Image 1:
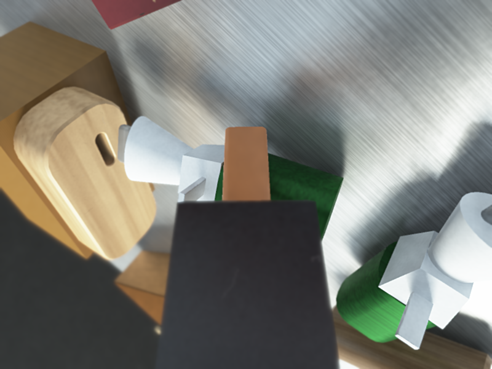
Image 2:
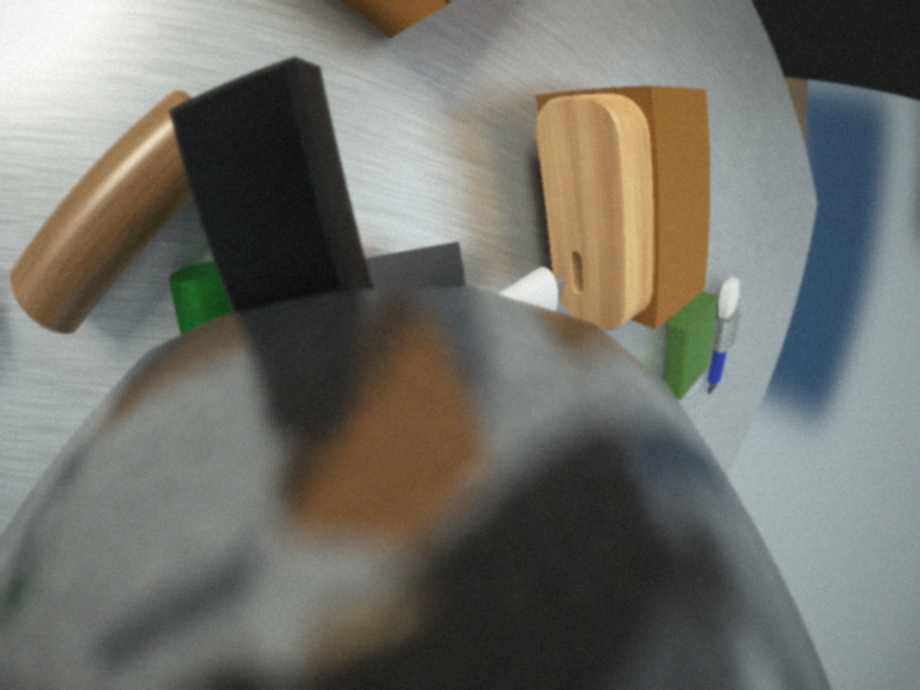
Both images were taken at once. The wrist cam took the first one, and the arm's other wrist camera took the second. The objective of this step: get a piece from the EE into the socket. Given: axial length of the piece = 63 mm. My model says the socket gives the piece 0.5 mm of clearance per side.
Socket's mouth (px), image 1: (106, 150)
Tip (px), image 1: (120, 142)
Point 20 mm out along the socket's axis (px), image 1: (156, 176)
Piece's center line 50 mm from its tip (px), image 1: (281, 200)
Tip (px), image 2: (559, 289)
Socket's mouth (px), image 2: (576, 272)
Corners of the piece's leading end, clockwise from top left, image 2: (561, 273), (566, 279), (557, 305), (552, 298)
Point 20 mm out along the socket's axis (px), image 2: (527, 298)
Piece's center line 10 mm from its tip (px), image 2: (531, 300)
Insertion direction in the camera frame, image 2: [0.81, -0.43, 0.39]
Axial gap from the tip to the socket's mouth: 5 mm
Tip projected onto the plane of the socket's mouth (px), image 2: (571, 283)
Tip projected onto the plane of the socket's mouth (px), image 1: (107, 136)

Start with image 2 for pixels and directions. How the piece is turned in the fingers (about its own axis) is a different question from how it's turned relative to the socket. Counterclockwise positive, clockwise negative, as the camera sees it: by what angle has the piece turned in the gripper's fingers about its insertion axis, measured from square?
-27°

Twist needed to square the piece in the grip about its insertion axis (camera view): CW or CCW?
CCW

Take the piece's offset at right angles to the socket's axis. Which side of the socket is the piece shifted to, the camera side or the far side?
The far side, 4 mm.

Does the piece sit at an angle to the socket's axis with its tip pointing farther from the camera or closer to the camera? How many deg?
Closer, 6°

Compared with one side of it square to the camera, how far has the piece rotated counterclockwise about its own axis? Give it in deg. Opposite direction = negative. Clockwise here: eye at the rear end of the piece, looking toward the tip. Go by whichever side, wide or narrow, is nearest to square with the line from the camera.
32

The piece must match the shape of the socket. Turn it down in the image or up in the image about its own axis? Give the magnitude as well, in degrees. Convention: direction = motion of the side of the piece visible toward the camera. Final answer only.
Up, 27°

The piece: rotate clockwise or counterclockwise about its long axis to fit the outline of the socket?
Counterclockwise
